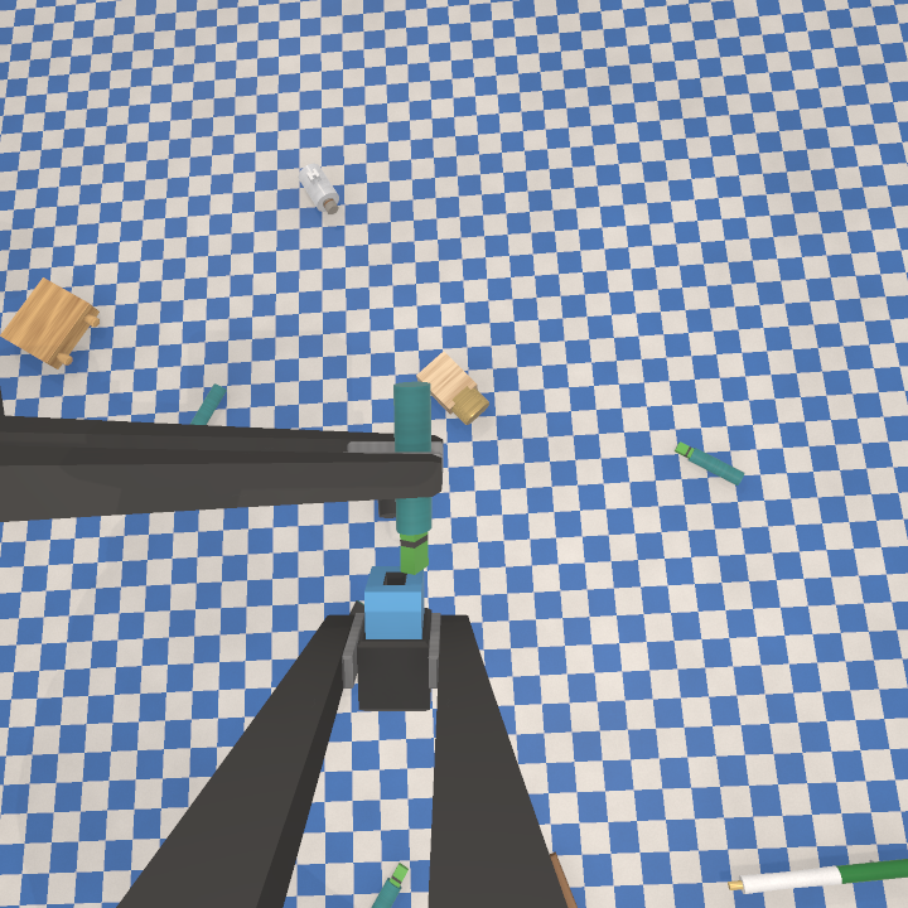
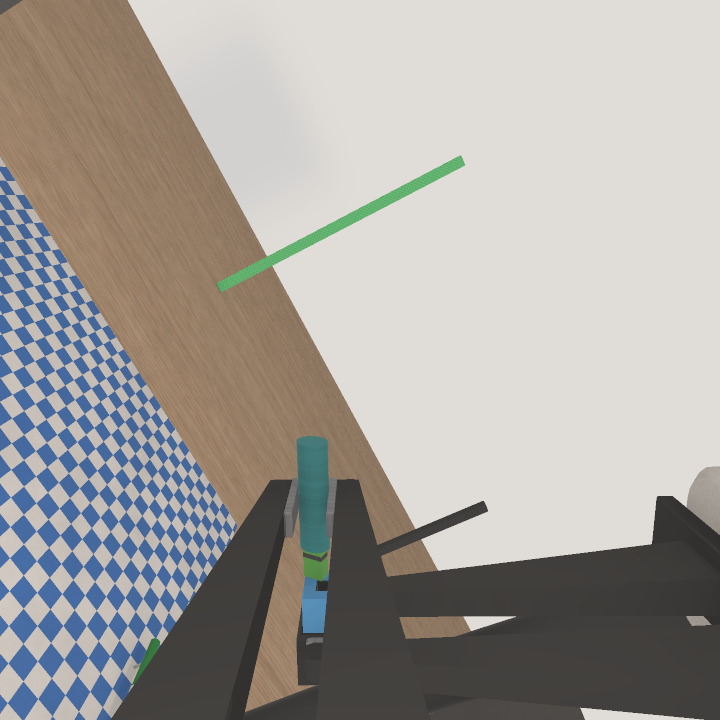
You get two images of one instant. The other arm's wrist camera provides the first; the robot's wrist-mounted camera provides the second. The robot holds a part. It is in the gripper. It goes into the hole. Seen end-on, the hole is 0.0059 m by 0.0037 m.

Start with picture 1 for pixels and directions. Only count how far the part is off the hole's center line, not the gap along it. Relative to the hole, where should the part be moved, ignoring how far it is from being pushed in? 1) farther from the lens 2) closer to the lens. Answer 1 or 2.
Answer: 2

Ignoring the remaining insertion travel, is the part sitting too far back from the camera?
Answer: Yes.

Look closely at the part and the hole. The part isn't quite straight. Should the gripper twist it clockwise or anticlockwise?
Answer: anticlockwise

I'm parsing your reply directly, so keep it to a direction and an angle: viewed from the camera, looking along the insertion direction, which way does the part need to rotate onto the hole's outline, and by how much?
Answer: counterclockwise 28°

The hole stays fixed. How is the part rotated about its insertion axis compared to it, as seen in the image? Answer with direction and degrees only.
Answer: clockwise 28 degrees

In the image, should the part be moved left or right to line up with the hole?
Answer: Left

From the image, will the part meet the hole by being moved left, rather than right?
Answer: Yes

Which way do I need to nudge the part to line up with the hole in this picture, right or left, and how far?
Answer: Left, 4 mm

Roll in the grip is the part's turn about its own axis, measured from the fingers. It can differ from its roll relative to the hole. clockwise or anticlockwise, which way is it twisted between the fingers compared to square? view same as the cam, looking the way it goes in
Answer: clockwise
